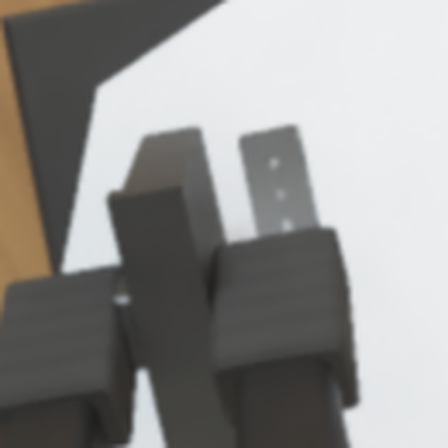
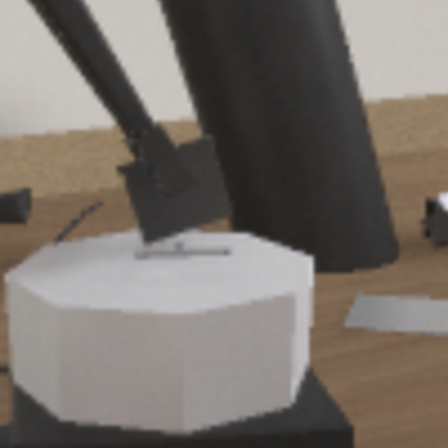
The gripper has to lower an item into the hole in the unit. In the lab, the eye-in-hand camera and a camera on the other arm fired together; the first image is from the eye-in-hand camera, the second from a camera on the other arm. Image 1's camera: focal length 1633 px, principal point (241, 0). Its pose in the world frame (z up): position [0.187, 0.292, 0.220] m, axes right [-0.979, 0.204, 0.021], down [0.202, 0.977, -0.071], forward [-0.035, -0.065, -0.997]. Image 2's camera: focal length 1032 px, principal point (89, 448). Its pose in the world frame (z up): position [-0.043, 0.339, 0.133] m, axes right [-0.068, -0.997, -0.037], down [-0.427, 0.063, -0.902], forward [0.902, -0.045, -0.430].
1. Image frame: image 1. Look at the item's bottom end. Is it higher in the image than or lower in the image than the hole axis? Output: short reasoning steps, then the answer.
Leading end at (196, 240), hole at (291, 245)
Gap along the axis ≈ 3.2 mm
Pushed straight in, it lands at (196, 237)
Its miss has a component of 7.3 px toward the top of the picture
Scale that way ≈ 11.2 px/mm
Offset = 7.3 / 11.2 = 0.7 mm
Final answer: Higher
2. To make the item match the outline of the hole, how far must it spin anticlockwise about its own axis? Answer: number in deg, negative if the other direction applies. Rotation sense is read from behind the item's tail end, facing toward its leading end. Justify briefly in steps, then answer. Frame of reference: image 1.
Across its leading end, its midline runs from (165, 246) to (226, 235)
Matched to the hole, that would run from (165, 246) to (226, 235)
So it's rolled about 0°
Final answer: 0
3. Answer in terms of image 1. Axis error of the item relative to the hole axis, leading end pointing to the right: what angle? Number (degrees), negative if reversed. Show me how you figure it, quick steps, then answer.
Leading end at (196, 240)
10 mm back along its center line: (185, 285)
If it were straight, that would be at (195, 250)
The difference has a component of 10.1 px to the left
At about 12.21 px/mm, that's 10.1 / 12.21 = 0.8 mm
Its tail end leans asin(0.8 / 10) = 5° that way, so its leading end points to the right
Final answer: 5
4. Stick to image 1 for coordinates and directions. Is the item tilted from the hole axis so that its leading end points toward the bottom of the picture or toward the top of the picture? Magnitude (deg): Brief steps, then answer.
Leading end at (196, 240)
10 mm back along its center line: (185, 285)
If it were straight, that would be at (195, 250)
The difference has a component of 36.4 px toward the bottom of the picture
At about 12.32 px/mm, that's 36.4 / 12.32 = 3.0 mm
Its tail end leans asin(3.0 / 10) = 17° that way, so its leading end points toward the top of the picture
Final answer: 17° up
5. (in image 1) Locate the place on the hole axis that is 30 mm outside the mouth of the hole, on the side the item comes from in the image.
(313, 278)
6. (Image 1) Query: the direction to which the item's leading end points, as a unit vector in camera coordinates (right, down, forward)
[0.06, -0.23, 0.97]
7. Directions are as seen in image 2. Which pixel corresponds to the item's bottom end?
(187, 229)
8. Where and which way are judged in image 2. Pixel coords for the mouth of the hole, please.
(182, 253)
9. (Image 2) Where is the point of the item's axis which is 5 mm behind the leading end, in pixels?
(181, 208)
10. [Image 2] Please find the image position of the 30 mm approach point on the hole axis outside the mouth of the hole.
(183, 113)
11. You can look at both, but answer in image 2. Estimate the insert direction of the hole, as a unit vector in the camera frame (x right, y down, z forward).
[0.04, 0.90, 0.43]
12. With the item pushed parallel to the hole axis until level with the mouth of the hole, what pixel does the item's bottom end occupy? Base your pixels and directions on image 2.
(187, 243)
